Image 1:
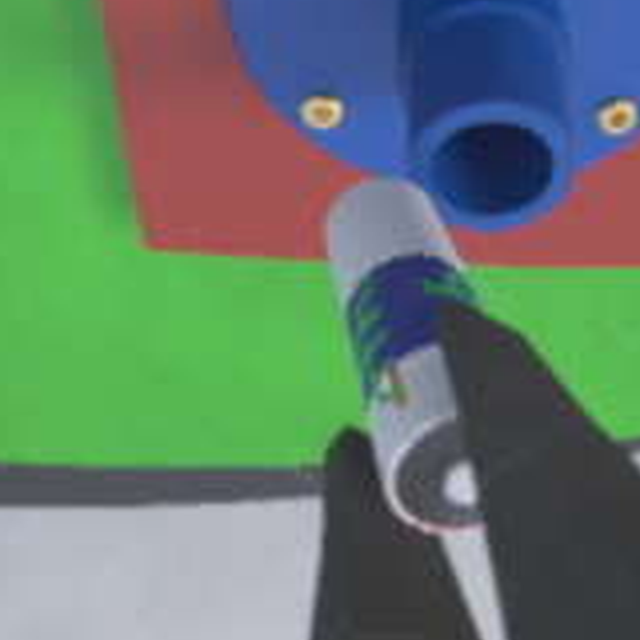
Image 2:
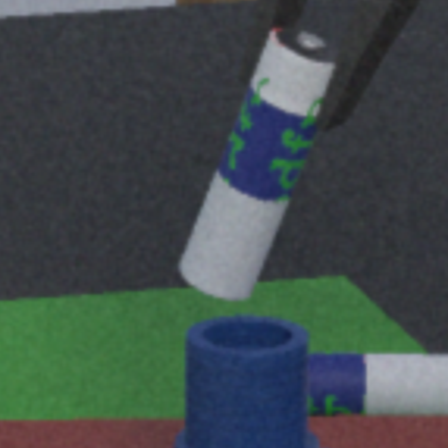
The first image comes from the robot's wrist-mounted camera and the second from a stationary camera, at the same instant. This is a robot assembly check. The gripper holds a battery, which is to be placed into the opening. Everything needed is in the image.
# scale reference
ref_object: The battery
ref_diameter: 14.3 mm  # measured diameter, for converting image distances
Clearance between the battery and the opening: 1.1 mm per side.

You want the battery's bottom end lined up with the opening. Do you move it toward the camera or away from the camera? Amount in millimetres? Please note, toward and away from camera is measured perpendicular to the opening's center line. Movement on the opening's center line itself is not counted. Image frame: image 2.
toward, 13.8 mm

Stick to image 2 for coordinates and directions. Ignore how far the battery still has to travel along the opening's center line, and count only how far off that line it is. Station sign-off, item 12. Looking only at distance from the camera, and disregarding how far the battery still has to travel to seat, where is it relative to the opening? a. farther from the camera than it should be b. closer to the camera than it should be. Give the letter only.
a

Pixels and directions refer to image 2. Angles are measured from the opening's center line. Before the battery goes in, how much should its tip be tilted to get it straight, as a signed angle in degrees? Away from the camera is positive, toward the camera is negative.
-10.2°

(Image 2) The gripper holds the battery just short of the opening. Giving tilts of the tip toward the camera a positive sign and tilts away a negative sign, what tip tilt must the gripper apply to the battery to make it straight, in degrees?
+10.2°

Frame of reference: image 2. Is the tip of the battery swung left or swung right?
It's swung left.

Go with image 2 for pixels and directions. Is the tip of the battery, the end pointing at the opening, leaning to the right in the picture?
No

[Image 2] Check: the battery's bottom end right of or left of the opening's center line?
left

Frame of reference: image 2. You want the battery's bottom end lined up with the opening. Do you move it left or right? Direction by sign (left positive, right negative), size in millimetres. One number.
-5.9
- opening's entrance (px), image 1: [491, 170]
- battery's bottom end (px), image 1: [380, 227]
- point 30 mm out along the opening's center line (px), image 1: [501, 353]
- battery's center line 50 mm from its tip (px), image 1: [468, 474]
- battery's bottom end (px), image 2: [215, 280]
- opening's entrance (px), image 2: [247, 334]
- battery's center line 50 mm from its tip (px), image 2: [308, 45]
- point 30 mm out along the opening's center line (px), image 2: [248, 173]
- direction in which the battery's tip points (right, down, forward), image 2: [-0.32, 0.88, 0.35]
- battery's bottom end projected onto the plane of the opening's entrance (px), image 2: [215, 310]
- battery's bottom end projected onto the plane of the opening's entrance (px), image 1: [382, 195]

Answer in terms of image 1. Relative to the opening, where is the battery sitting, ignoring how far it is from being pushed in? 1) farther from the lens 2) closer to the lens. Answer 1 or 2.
1

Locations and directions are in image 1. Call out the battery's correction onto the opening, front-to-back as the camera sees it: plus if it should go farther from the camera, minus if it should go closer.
-4.1 mm
